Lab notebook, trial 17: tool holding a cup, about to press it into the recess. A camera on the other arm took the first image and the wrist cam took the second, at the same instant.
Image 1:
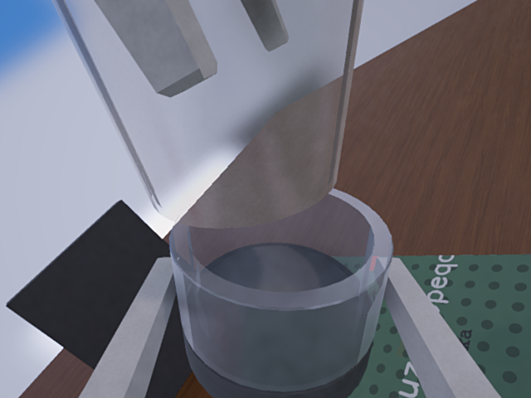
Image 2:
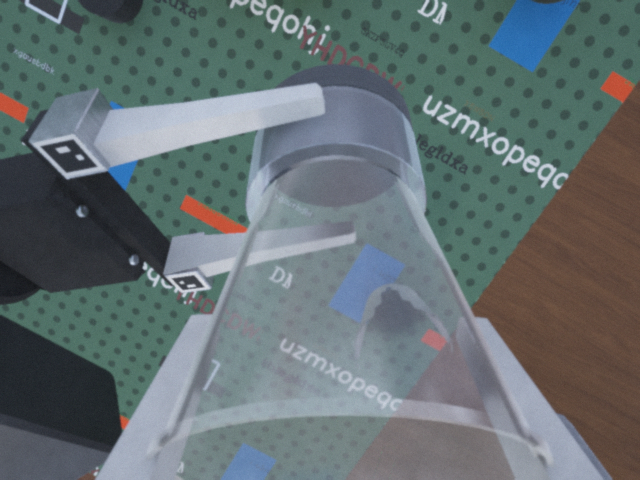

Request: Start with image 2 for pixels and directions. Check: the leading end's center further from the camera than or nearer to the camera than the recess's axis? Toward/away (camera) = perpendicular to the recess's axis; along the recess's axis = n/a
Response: Nearer

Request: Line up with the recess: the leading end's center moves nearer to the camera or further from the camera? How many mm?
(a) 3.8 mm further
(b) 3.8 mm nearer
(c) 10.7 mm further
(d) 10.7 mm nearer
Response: c

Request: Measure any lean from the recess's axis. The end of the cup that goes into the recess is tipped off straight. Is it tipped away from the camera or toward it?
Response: away

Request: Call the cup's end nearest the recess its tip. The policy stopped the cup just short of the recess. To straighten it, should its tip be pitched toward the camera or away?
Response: Its tip should be pitched toward the camera.

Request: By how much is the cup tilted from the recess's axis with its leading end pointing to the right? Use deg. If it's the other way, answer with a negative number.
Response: 0
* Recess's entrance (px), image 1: [279, 225]
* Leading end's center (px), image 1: [244, 177]
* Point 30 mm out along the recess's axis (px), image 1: [282, 128]
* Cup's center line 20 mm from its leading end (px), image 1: [233, 108]
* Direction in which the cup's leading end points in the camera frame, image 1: [0.11, 0.89, 0.44]
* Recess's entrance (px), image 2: [335, 212]
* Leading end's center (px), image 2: [336, 226]
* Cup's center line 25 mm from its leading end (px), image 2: [338, 291]
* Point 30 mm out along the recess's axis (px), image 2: [337, 285]
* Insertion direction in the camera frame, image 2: [0.01, -0.79, 0.61]
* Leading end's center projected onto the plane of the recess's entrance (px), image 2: [335, 192]
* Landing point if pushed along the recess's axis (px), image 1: [245, 221]
